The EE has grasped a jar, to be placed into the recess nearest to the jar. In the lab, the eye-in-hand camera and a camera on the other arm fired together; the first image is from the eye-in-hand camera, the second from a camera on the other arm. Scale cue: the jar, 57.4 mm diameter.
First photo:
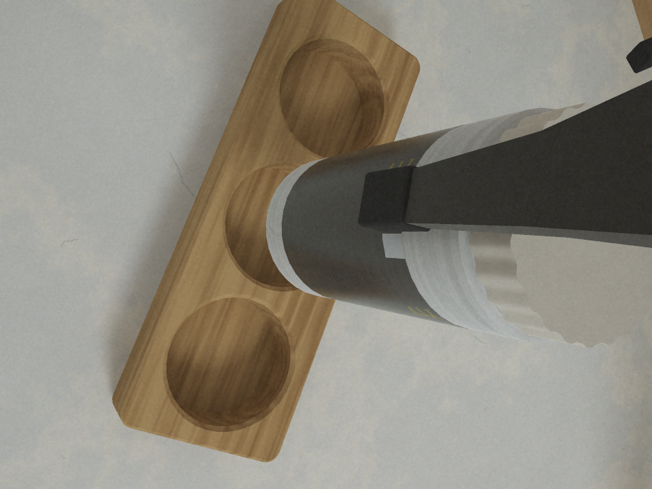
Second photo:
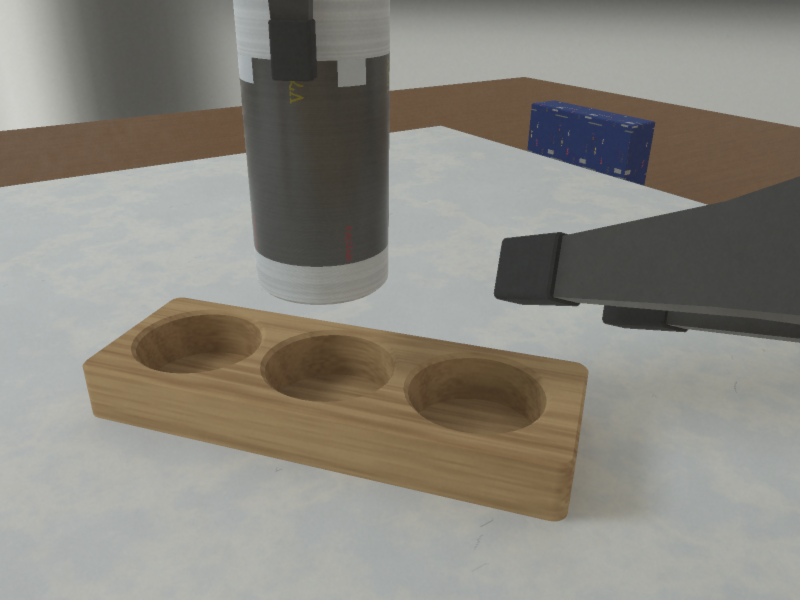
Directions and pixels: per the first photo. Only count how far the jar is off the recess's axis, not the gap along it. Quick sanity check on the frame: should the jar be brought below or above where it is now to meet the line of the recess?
Above
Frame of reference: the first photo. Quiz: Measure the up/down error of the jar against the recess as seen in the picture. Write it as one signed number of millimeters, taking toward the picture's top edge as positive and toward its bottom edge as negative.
-1.5 mm
